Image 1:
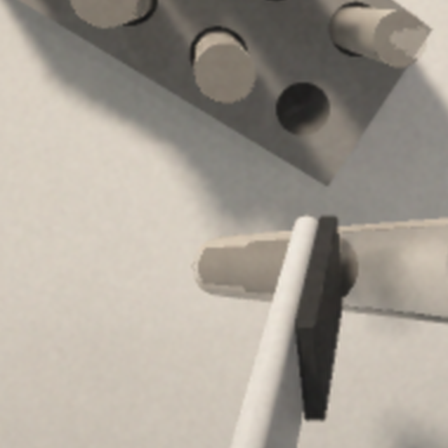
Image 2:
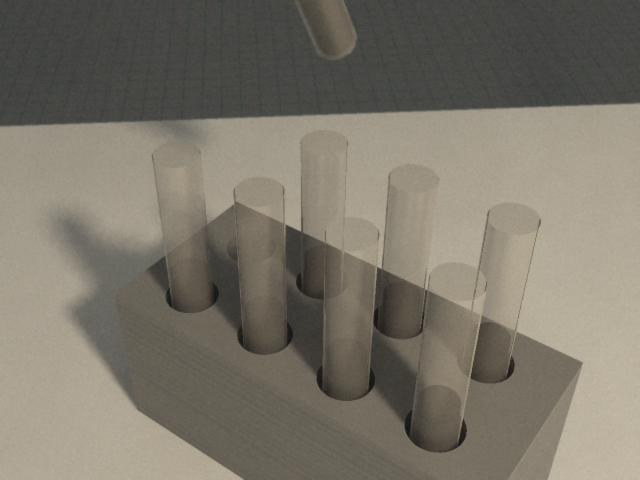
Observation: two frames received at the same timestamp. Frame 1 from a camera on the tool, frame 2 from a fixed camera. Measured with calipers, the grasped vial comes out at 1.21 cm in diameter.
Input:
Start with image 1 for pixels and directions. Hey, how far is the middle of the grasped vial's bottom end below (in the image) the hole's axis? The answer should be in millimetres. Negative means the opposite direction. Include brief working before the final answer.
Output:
Tip at (220, 266), hole at (303, 109)
Gap along the axis ≈ 55.8 mm
Pushed straight in, it lands at (214, 196)
Its miss has a component of 81.4 px down in the image
Scale that way ≈ 3.54 px/mm
Offset = 81.4 / 3.54 = 23.0 mm
So: 23.0
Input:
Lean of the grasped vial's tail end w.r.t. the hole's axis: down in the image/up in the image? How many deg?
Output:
Up, 17 degrees
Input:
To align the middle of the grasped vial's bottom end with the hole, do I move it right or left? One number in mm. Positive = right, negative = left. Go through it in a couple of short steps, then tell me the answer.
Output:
Tip at (220, 266), hole at (303, 109)
Gap along the axis ≈ 55.8 mm
Pushed straight in, it lands at (214, 196)
Its miss has a component of 93.1 px left
Scale that way ≈ 3.7 px/mm
Offset = 93.1 / 3.7 = 25.2 mm
So: 25.2
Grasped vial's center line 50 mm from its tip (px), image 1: (332, 268)
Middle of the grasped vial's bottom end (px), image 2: (337, 45)
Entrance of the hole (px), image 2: (251, 246)
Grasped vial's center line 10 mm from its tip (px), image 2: (326, 19)
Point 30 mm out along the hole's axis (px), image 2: (247, 165)
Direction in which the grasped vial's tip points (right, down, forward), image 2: [0.31, 0.52, 0.80]
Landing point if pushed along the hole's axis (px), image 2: (333, 202)
